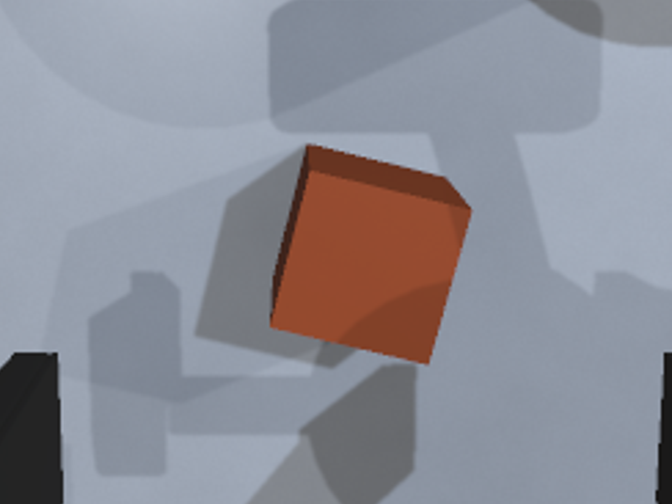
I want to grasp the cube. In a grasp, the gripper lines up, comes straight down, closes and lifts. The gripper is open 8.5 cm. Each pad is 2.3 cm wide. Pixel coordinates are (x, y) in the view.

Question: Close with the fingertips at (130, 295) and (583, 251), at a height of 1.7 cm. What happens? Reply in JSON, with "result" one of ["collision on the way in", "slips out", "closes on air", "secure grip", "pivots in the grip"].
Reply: {"result": "secure grip"}
